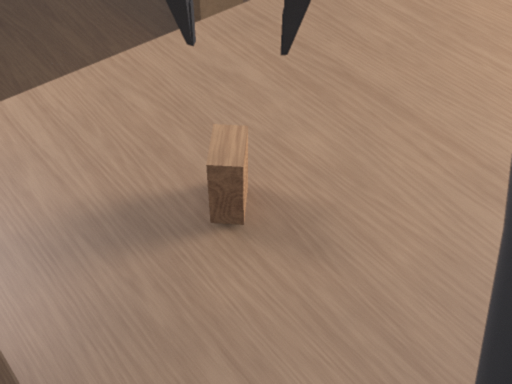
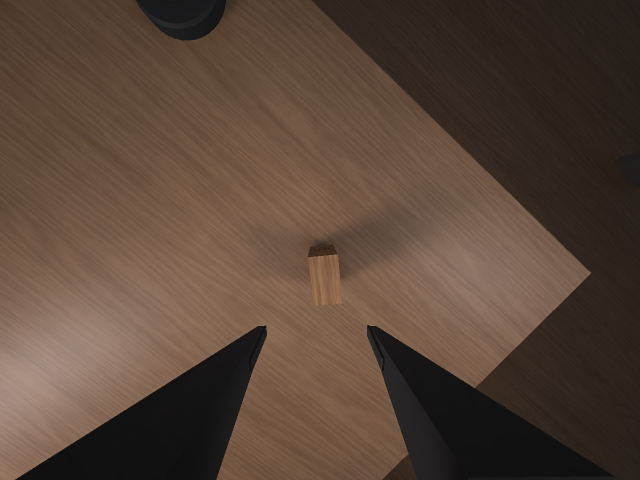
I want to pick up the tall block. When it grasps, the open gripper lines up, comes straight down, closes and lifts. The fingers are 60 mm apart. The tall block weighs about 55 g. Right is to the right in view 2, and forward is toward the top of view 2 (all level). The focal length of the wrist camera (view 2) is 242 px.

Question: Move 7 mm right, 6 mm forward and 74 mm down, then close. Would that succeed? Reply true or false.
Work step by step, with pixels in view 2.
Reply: Open fingertips: (291, 283) and (358, 283)
Their height above the table: 79 mm
Way in: clear.
Between the pads: nothing. They close 10 mm short of it.
Answer: false

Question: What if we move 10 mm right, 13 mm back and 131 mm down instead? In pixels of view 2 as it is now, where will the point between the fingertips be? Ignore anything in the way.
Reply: (326, 285)

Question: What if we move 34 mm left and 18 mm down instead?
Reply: (266, 317)
